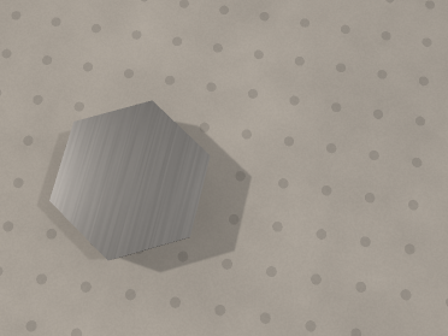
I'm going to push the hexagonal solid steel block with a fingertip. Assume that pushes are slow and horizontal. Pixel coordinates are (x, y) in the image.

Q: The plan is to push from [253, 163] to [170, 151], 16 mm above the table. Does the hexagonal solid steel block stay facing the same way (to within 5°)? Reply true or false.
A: false
